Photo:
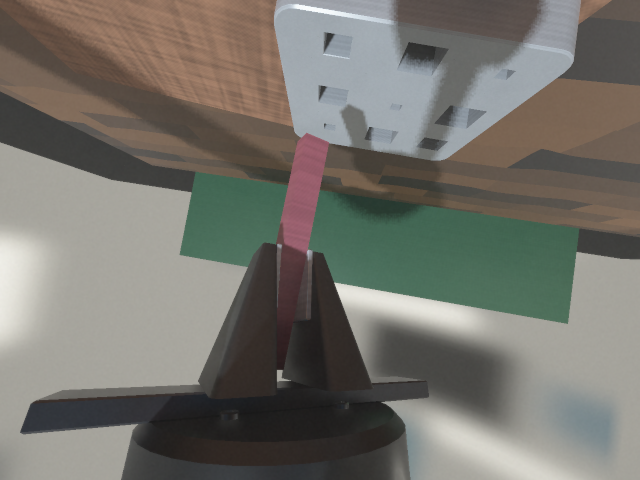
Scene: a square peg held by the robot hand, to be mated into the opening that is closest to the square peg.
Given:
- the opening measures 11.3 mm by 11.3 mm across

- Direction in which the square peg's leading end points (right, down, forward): [0.19, -0.98, 0.10]
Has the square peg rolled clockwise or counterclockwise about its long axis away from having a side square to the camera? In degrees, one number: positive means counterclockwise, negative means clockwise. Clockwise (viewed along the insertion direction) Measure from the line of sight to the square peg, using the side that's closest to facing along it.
-18.8
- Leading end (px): (313, 141)
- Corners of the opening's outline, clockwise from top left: (324, 32), (352, 37), (349, 58), (323, 54)
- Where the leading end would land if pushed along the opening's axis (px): (329, 44)
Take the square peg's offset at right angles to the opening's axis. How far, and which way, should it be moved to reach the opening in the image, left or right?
3.2 mm right
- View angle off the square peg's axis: 64.8°
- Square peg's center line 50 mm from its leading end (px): (288, 262)
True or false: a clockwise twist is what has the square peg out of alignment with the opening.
True
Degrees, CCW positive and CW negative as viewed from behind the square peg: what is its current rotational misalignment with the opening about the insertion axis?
-24.7°
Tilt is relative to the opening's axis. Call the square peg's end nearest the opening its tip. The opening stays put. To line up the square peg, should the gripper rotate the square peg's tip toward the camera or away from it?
Rotate the tip 2.5° toward the camera.
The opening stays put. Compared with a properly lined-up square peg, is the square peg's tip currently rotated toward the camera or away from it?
The tip is rotated 2.5° away from the camera.
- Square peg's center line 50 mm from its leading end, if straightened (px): (292, 263)
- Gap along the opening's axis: 42.0 mm
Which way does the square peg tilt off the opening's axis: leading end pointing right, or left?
Right
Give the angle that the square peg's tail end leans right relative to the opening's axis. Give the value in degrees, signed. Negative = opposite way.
-1.7
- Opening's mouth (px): (337, 46)
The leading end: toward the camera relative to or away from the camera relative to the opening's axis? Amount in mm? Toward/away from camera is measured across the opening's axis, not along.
Toward, 0.1 mm
